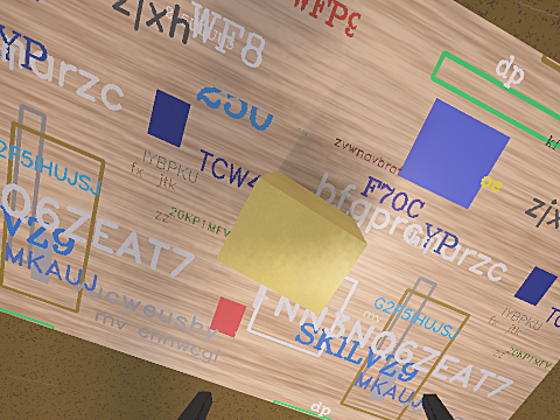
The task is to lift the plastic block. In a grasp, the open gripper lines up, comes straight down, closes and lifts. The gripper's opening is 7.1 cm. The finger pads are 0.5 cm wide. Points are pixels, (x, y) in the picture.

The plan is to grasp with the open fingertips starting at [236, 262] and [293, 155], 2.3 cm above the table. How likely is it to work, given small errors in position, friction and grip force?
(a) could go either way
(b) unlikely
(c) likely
c
